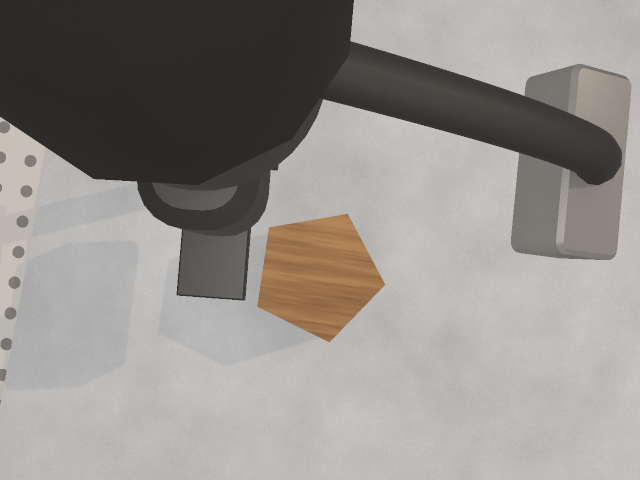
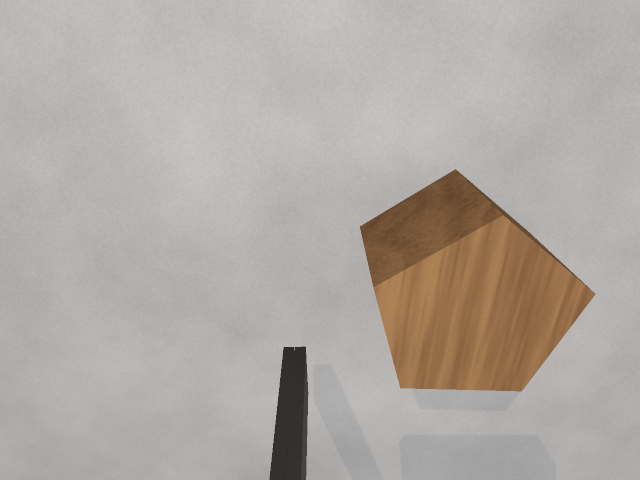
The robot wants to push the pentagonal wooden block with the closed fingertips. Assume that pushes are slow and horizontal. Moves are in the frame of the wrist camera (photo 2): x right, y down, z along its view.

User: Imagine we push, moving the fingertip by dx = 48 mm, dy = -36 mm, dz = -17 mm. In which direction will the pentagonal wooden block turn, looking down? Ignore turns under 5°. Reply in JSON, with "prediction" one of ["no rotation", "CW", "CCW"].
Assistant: {"prediction": "CW"}

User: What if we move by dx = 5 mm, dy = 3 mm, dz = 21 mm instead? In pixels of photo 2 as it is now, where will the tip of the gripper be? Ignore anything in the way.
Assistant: (313, 359)

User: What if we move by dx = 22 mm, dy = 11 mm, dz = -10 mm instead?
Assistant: (365, 416)
